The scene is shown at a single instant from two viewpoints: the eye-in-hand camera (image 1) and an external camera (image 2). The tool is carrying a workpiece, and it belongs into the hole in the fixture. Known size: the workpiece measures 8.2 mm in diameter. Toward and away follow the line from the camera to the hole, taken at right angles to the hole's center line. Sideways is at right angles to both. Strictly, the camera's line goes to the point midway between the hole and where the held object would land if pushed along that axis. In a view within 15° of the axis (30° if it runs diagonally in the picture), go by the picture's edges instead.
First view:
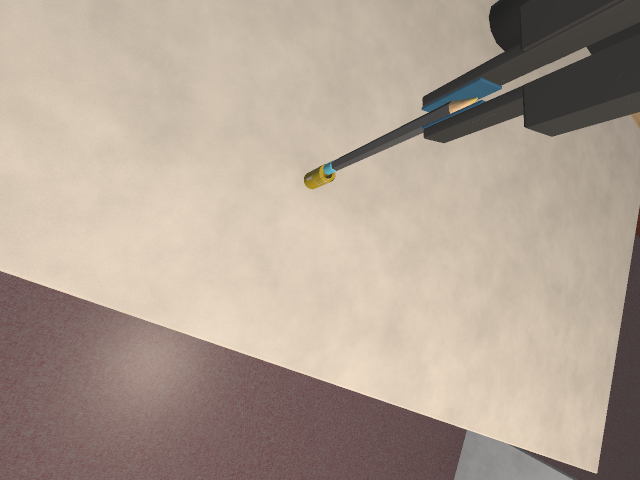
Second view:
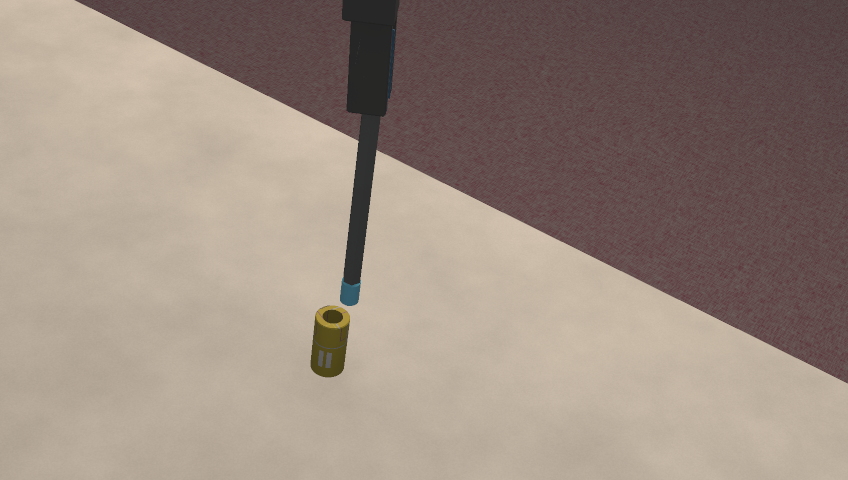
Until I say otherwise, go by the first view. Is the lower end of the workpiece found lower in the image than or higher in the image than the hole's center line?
higher

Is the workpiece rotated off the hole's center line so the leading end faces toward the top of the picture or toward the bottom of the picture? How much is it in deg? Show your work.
Leading end at (327, 169)
50 mm back along its center line: (366, 151)
If it were straight, that would be at (365, 150)
The difference has a component of 0.8 px toward the bottom of the picture
At about 1.63 px/mm, that's 0.8 / 1.63 = 0.5 mm
Its tail end leans asin(0.5 / 50) = 1° that way, so its leading end points toward the top of the picture
So: 1° up

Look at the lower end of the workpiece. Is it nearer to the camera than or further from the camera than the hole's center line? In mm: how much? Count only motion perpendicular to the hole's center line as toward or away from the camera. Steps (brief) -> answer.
The first view: leading end at (327, 169), hole at (327, 173)
The second view: leading end at (349, 301), hole at (332, 316)
Let g be the gap along the axis, d the offset away from the first view's camera, and s the offset downward in the first view
s ≈ -2.7 mm
In the first view it looks 0.7 mm out along the axis: 0.53 g + 0.85 d + 0.01 s = 0.7
In the second view it looks 7.3 mm out along the axis: 0.73 g - 0.26 d + 0.63 s = 7.3
Solving: g = 10.3 mm, d = -5.6 mm
So: 5.6 mm nearer
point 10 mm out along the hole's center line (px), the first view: (334, 170)
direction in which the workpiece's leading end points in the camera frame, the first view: [-0.47, 0.03, 0.88]
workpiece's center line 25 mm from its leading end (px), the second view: (354, 256)
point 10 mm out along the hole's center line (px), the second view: (334, 299)
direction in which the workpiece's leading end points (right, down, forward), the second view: [-0.13, 0.77, 0.62]
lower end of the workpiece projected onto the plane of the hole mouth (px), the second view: (346, 318)
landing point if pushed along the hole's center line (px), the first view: (321, 172)
